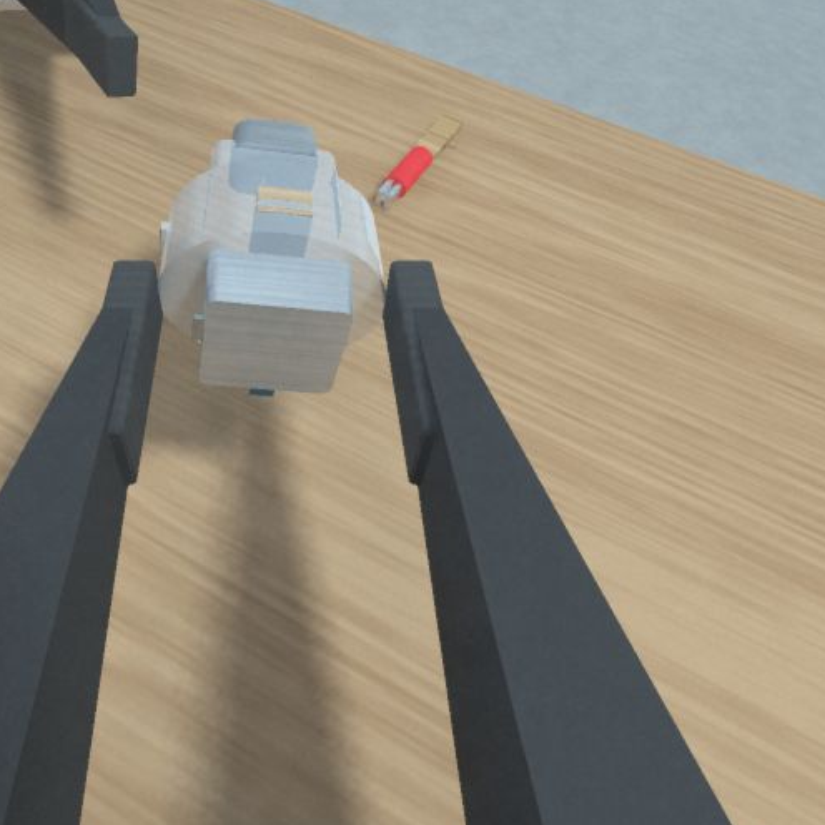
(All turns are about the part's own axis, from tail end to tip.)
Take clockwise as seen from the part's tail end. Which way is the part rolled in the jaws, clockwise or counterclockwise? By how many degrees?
Clockwise, 8°
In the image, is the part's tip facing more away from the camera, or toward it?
Away
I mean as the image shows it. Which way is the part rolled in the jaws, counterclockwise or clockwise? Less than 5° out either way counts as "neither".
Clockwise
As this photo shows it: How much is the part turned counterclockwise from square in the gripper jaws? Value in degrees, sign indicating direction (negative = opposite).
-8
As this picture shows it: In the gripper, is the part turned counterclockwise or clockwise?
Clockwise
